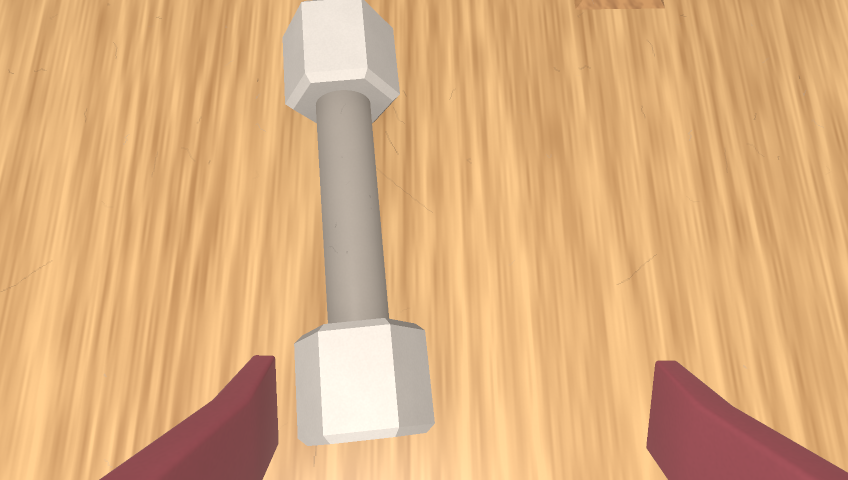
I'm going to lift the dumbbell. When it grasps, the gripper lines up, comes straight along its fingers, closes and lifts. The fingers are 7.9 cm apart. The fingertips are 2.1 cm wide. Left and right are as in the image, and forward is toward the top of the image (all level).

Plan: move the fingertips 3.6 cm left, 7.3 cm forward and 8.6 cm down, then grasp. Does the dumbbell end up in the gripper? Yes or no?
No

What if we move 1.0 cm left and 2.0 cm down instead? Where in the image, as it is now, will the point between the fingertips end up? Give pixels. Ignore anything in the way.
[416, 406]

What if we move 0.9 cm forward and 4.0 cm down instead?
[452, 377]

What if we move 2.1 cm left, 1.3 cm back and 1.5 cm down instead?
[369, 464]

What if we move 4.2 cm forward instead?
[460, 215]
